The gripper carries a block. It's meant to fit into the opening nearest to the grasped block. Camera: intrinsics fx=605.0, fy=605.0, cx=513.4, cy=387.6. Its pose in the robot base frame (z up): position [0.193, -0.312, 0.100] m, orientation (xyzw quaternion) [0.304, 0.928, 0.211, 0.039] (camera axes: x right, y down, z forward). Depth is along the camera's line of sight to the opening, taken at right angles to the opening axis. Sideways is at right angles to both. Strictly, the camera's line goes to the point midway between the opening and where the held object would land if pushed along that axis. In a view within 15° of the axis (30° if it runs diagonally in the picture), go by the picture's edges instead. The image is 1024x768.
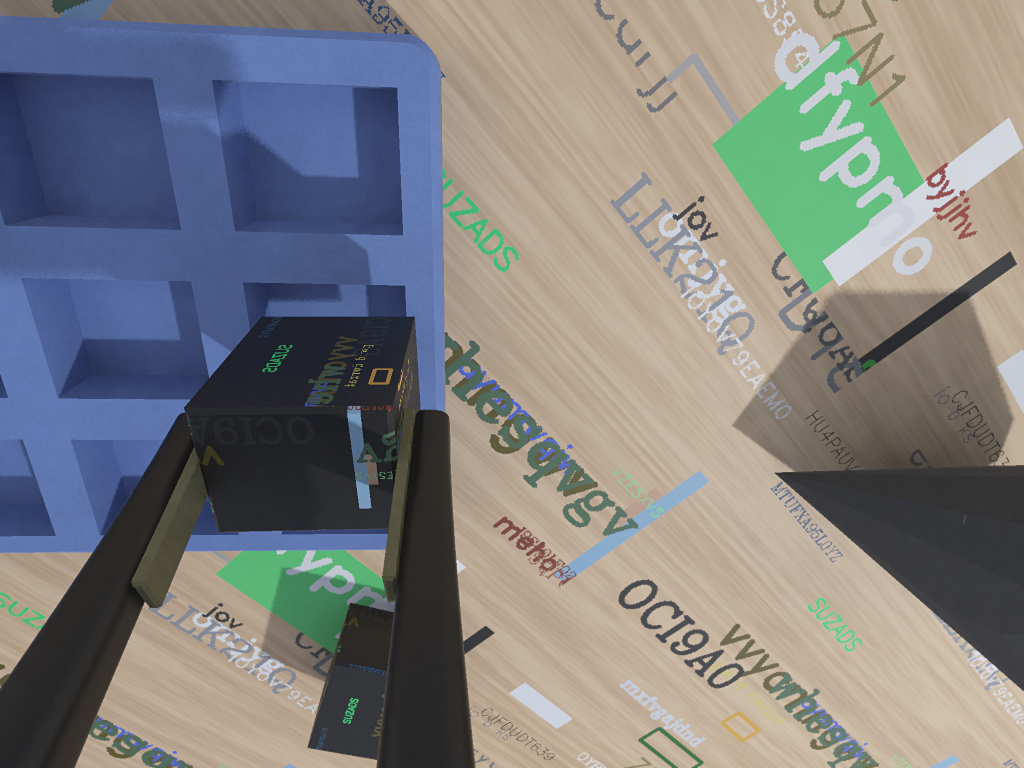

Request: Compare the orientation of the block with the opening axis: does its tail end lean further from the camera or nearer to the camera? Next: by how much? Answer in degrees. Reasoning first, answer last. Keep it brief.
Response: Leading end at (346, 367)
30 mm back along its center line: (309, 453)
If it were straight, that would be at (308, 442)
The difference has a component of 9.1 px further from the camera
At about 5.56 px/mm, that's 9.1 / 5.56 = 1.6 mm
Its tail end leans asin(1.6 / 30) = 3° that way, so its leading end points nearer to the camera
=> 3° further
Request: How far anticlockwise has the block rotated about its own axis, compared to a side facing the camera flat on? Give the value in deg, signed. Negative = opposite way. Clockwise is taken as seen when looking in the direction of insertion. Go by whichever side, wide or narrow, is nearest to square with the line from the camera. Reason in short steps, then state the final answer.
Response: Across its leading end, its midline runs from (277, 368) to (414, 367)
Square to the camera, that would run from (279, 340) to (409, 393)
So it's rolled about 26° anticlockwise
=> +26
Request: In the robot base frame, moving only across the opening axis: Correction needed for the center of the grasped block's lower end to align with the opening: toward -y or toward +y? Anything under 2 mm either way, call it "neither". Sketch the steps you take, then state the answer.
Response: Move to the right ≈ -5.0 mm, along [-0.36, 0.93, 0.00]
Move further from the camera ≈ 2.5 mm, along [0.93, 0.36, 0.00]
y: -5.0 × 0.93 + 2.5 × 0.36 = -3.8 mm
=> -y
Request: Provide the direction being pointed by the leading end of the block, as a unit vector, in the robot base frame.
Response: [-0.04, -0.05, -1.00]
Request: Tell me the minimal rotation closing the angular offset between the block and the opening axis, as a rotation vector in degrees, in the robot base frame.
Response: [3, -2, 0]
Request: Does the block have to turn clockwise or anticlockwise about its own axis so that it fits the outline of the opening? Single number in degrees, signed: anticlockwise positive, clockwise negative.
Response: -1
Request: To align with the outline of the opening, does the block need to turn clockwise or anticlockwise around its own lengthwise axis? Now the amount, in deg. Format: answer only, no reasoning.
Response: 1° clockwise
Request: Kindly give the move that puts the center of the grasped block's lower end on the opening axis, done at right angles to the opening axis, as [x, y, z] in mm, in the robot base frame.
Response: [4.1, -3.7, 0.0]
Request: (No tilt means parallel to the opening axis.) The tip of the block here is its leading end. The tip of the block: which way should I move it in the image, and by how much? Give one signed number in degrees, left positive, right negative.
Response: -2°
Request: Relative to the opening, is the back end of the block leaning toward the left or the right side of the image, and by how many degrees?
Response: Toward the right side, 2 degrees
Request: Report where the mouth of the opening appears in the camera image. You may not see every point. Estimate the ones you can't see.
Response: (330, 344)
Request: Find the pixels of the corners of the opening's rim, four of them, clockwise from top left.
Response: (242, 282), (405, 285), (409, 401), (260, 400)
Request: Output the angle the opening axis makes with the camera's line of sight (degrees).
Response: 24
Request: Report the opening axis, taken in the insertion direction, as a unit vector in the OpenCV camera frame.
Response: [-0.06, -0.41, 0.91]
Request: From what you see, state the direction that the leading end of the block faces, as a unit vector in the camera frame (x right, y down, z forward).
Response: [-0.05, -0.47, 0.88]
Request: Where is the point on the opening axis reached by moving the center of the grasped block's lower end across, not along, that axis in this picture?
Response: (317, 365)
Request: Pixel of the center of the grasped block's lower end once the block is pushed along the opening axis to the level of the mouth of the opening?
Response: (356, 347)
